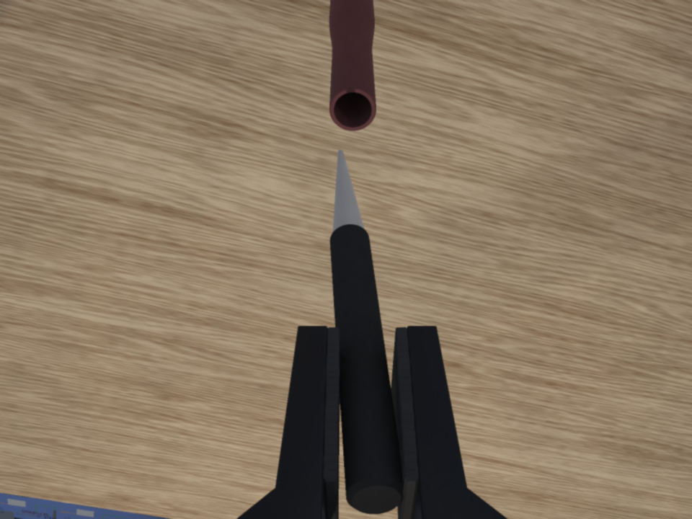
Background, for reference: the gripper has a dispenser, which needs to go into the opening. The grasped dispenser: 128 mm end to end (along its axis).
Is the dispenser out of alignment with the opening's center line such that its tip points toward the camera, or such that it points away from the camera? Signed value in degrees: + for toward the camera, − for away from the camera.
-0.8
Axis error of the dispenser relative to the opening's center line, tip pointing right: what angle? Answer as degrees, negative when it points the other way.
-3.4
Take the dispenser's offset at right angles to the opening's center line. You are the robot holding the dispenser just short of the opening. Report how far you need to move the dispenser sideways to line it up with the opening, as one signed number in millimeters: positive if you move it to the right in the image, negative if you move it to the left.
+4.0 mm
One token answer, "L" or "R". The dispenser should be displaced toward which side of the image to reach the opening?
R
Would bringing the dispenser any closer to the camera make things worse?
No
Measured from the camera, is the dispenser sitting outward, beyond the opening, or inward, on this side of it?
Outward
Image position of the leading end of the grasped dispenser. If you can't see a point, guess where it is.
(340, 152)
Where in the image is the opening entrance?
(352, 110)
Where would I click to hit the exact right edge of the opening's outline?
(371, 110)
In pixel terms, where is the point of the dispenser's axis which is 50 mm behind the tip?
(349, 241)
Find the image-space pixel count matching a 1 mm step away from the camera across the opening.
2.8
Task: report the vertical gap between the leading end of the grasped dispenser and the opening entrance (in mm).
13.8 mm
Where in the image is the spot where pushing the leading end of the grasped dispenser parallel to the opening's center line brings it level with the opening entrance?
(340, 132)
